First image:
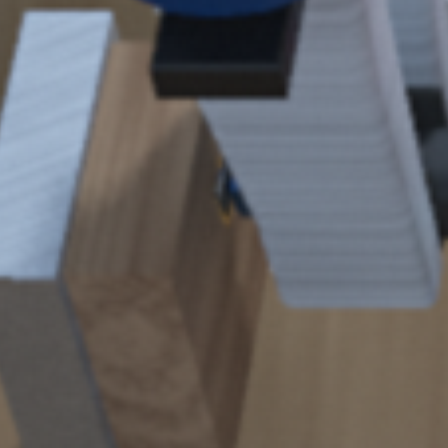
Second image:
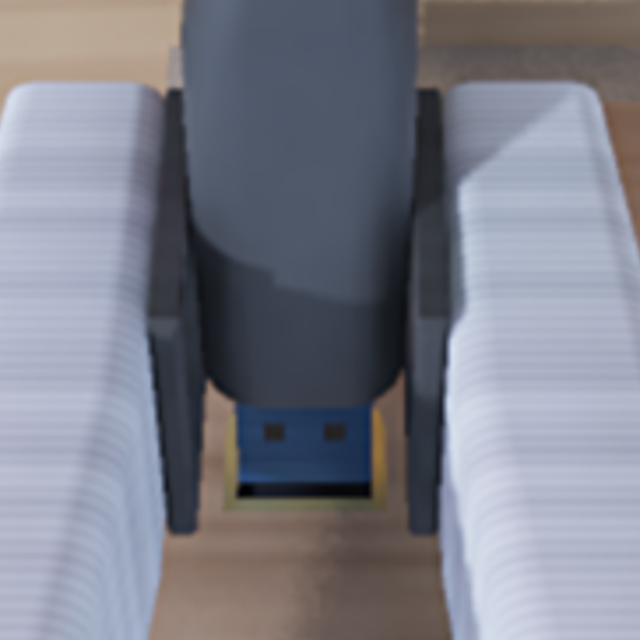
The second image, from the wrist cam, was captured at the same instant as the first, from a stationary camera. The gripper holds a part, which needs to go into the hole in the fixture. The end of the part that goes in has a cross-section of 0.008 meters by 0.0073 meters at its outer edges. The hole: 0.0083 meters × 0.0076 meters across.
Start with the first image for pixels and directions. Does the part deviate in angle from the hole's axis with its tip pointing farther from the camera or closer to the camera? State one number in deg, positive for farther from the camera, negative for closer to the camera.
0
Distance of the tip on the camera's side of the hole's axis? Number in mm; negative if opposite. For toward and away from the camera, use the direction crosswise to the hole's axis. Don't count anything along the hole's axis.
0.1
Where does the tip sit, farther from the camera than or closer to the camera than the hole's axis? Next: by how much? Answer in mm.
closer, 0.1 mm
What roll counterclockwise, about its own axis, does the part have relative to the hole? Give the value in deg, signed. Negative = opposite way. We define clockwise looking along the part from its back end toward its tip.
0
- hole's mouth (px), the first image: (226, 183)
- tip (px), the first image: (238, 183)
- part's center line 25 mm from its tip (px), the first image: (430, 183)
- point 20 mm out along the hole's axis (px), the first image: (379, 183)
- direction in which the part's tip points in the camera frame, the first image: [-0.99, 0.01, 0.13]
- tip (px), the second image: (305, 427)
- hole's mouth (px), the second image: (305, 441)
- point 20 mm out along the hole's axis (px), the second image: (302, 245)
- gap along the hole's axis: 1.6 mm
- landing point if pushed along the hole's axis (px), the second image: (306, 442)
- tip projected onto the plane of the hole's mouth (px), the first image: (226, 183)
